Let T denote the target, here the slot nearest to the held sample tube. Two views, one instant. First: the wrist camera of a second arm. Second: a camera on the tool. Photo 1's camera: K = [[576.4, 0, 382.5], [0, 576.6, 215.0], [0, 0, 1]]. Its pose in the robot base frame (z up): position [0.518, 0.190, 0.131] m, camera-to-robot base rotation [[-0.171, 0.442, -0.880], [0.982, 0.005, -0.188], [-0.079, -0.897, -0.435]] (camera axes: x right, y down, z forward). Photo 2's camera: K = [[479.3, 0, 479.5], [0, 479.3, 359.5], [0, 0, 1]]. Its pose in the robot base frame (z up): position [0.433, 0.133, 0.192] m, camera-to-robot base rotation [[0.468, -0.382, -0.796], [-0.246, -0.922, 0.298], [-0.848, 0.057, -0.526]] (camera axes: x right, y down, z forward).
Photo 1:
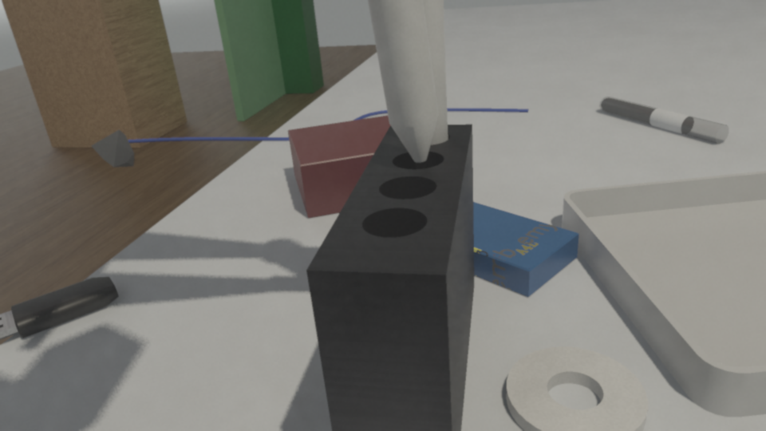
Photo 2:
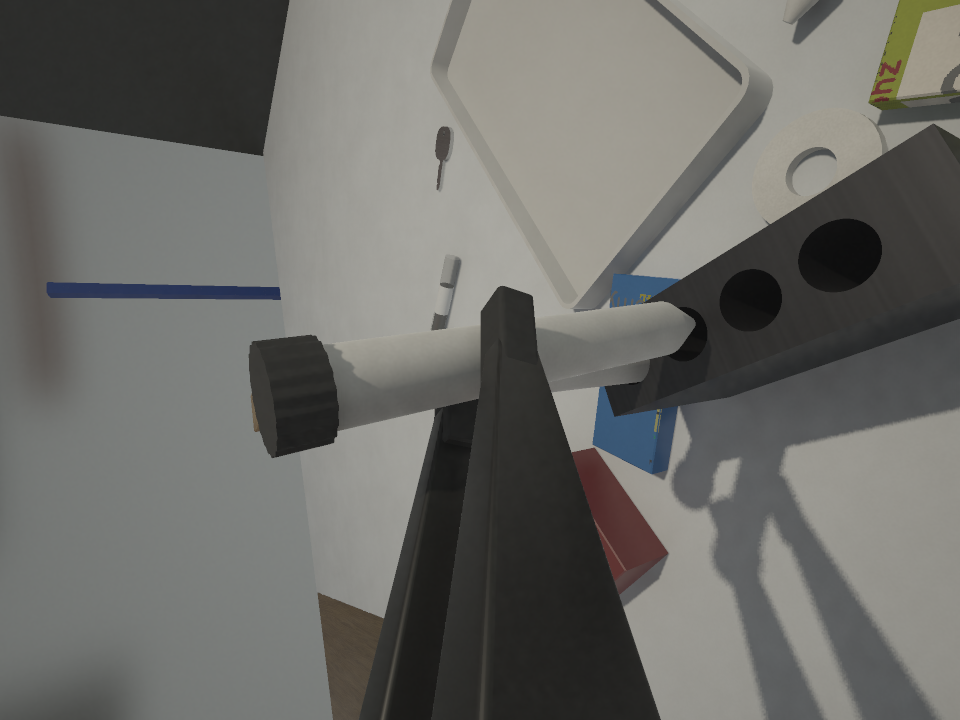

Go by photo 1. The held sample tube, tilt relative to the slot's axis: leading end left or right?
right
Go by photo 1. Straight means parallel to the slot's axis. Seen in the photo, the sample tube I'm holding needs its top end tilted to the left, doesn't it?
No
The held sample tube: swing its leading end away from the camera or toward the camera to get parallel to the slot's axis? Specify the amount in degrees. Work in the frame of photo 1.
away, 1 deg
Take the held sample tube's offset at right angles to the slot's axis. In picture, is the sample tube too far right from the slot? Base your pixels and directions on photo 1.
Yes
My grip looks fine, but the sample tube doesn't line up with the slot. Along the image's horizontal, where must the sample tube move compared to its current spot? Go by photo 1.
To the left of it.
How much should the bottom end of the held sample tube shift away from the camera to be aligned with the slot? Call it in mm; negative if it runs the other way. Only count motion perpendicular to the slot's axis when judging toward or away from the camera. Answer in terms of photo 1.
5
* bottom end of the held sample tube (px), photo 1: (420, 160)
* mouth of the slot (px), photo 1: (418, 159)
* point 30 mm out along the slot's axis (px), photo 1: (412, 60)
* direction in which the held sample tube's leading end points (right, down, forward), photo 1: [0.17, 0.89, 0.42]
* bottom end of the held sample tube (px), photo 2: (689, 323)
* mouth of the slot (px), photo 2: (682, 334)
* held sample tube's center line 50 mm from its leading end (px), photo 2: (561, 346)
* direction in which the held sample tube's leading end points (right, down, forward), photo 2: [0.82, -0.15, 0.55]
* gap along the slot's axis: 2 mm
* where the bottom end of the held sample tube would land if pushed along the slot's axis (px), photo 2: (692, 323)
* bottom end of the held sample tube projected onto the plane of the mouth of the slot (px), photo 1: (420, 165)
